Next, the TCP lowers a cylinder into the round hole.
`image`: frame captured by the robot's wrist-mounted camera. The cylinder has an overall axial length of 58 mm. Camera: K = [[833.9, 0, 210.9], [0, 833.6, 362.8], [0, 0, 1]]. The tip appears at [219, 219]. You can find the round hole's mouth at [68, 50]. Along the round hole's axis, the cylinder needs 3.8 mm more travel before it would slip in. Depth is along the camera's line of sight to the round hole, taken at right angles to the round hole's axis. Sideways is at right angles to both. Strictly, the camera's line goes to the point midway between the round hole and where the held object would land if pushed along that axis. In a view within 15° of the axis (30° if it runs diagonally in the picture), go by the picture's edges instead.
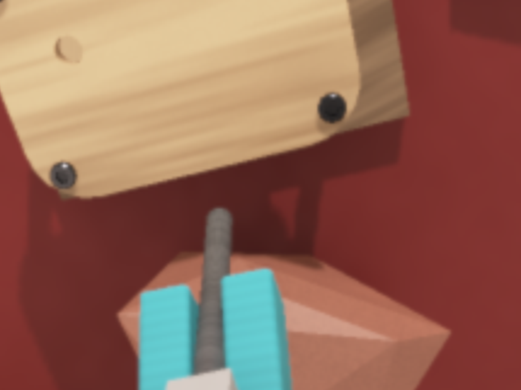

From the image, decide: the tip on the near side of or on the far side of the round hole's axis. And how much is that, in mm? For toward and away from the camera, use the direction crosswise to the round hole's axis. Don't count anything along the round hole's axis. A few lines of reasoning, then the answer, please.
Tip at [219, 219], round hole at [68, 50]
Gap along the axis ≈ 3.8 mm
Pushed straight in, it lands at [221, 211]
Its miss has a component of 66.3 px to the far side
Scale that way ≈ 5.5 px/mm
Offset = 66.3 / 5.5 = 12.1 mm
Answer: far side, 12.1 mm

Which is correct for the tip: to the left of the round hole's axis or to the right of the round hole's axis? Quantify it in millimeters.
right, 35.8 mm

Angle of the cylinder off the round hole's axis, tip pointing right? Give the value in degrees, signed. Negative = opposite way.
-5

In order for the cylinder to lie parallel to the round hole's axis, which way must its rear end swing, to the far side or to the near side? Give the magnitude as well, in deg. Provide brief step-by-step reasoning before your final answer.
Tip at [219, 219]
30 mm back along its center line: [213, 311]
If it were straight, that would be at [202, 299]
The difference has a component of 6.4 px to the far side
At about 5.96 px/mm, that's 6.4 / 5.96 = 1.1 mm
Its rear end leans asin(1.1 / 30) = 2° that way, so its tip points to the near side
Answer: near side, 2°

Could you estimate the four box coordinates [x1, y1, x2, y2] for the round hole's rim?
[54, 35, 82, 65]

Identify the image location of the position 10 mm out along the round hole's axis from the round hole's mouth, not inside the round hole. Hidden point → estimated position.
[53, 64]

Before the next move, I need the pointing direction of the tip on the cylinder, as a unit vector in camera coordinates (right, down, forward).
[0.04, -0.60, 0.80]

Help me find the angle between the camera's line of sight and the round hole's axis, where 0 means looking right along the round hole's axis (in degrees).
19°
